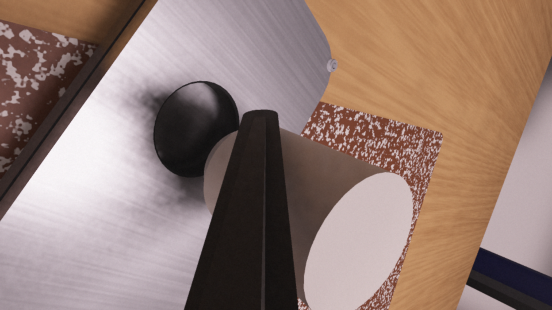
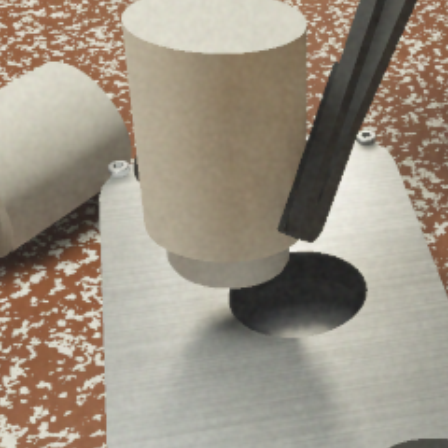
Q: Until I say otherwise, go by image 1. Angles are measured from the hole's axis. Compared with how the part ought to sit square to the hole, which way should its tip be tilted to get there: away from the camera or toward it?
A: Toward it
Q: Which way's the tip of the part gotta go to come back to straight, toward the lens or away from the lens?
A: Toward
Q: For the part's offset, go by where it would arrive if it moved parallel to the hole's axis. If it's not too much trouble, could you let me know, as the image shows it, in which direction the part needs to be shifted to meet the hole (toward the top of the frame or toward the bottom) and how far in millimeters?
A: Toward the top of the frame, 5.7 mm
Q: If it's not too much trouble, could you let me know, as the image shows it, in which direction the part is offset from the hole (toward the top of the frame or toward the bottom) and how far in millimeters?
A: Toward the bottom of the frame, 5.7 mm
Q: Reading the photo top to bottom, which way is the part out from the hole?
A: Toward the bottom
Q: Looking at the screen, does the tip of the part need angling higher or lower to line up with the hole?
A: Lower
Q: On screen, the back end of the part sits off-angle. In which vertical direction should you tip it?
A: Up
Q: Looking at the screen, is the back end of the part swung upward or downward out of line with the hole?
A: downward
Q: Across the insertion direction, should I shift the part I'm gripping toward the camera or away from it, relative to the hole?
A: I should shift it toward the camera.
